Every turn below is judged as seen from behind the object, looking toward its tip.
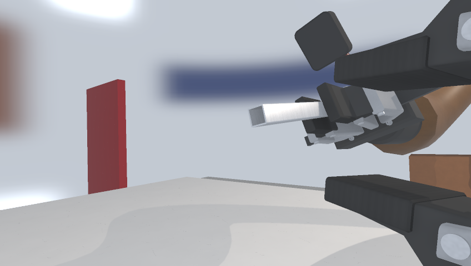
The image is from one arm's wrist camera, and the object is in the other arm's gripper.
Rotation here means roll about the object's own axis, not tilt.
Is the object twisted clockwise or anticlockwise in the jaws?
anticlockwise
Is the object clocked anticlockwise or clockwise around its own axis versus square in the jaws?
anticlockwise
